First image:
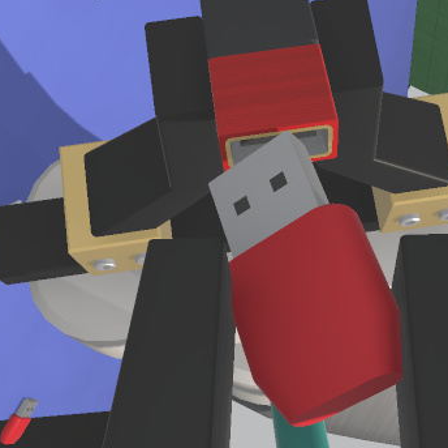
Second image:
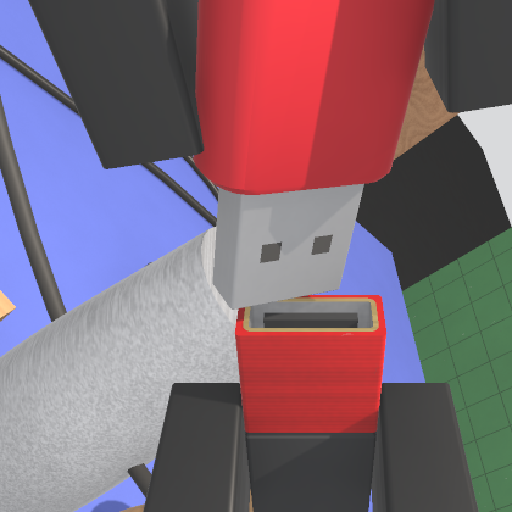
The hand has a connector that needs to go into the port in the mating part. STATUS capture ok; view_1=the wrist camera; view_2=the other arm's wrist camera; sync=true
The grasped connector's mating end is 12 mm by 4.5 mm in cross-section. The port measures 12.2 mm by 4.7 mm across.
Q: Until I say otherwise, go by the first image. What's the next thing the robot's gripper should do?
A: Tilt the connector's back end 9.5 degrees left and 2.9 degrees to the near side, pivoting on its tip. Twist it 29.6 degrees clockwise, as seen from its back end. Move the connector 3 mm right and 1 mm to the far side. Then guide it straight in.

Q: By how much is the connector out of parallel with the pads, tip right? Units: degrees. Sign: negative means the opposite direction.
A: -18.4

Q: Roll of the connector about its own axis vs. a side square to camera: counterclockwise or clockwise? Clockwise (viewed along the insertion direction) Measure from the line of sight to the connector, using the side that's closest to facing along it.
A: Counterclockwise

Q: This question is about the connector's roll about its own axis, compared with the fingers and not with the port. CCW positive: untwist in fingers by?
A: -28.9°

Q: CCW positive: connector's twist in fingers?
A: +28.9°
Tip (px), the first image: (255,163)
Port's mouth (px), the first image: (279,147)
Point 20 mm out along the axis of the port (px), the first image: (305,286)
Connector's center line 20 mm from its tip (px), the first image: (309,304)
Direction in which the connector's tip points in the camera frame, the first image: [-0.32, -0.86, 0.41]
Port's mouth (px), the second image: (310,314)
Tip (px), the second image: (277,287)
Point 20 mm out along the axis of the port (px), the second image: (310,98)
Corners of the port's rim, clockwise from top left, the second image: (251,301), (370,301), (373,328), (248,328)
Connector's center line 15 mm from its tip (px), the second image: (301,132)
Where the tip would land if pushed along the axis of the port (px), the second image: (278,310)
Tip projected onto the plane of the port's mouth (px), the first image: (253,146)

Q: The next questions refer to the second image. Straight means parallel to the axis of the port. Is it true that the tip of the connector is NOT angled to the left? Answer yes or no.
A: no
